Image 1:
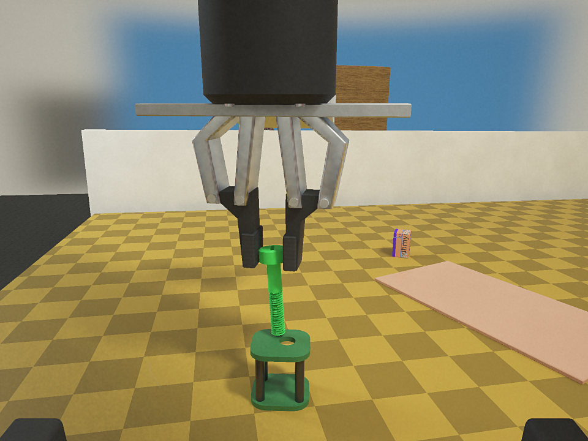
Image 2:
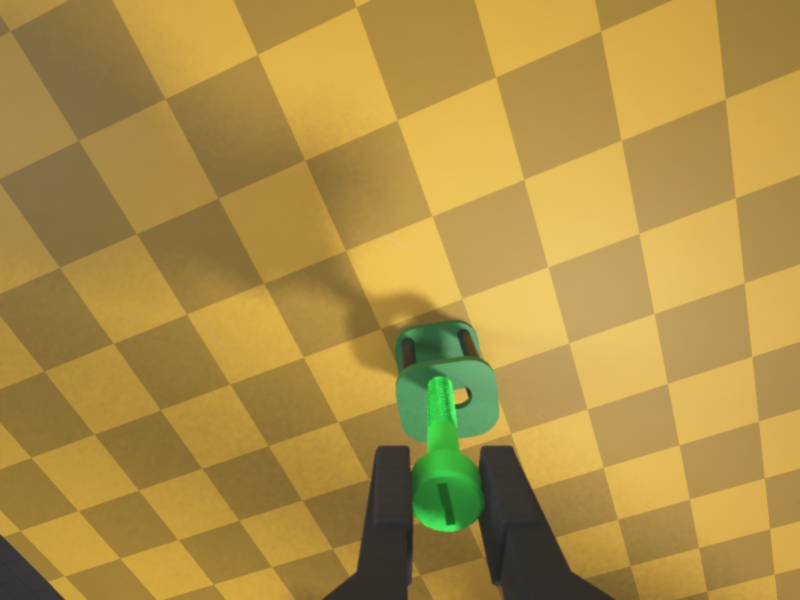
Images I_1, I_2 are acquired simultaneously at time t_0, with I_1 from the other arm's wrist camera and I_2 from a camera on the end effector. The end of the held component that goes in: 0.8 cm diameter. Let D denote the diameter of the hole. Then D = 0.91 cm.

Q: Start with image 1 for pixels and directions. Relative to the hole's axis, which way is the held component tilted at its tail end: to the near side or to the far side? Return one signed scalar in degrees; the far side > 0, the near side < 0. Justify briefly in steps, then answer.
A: Tip at [278, 332]
30 mm back along its center line: [274, 281]
If it were straight, that would be at [278, 283]
The difference has a component of 1.7 px to the far side
At about 0.7 px/mm, that's 1.7 / 0.7 = 2.4 mm
Its tail end leans asin(2.4 / 30) = 5° that way, so its tip points to the near side
Final answer: 5

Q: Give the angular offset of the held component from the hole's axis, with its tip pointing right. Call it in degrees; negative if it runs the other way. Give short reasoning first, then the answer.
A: Tip at [278, 332]
30 mm back along its center line: [274, 281]
If it were straight, that would be at [278, 283]
The difference has a component of 3.7 px left
At about 1.82 px/mm, that's 3.7 / 1.82 = 2.0 mm
Its tail end leans asin(2.0 / 30) = 4° that way, so its tip points right
Final answer: 4

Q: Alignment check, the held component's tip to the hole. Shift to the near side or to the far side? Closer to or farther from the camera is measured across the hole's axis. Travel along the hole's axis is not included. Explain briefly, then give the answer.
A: Image 1: tip at [278, 332], hole at [287, 340]
Image 2: tip at [439, 387], hole at [458, 397]
Let g be the gap along the axis, d the offset away from image 1's camera, and s the offset to the right in image 1
s ≈ -5.0 mm
In image 1 it looks 4.3 mm out along the axis: 0.87 g + 0.5 d + 0.01 s = 4.3
In image 2 it looks -4.2 mm out along the axis: 0.56 g - 0.83 d + 0.05 s = -4.2
Solving: g = 1.6 mm, d = 5.9 mm
Final answer: near side
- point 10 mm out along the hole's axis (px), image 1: [287, 324]
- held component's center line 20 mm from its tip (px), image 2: [441, 423]
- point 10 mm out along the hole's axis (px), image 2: [463, 415]
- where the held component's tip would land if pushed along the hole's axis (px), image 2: [439, 384]
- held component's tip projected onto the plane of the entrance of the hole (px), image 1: [278, 335]

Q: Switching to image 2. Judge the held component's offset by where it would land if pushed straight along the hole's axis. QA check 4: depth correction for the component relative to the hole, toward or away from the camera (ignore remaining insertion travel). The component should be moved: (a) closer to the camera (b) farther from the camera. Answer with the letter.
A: b
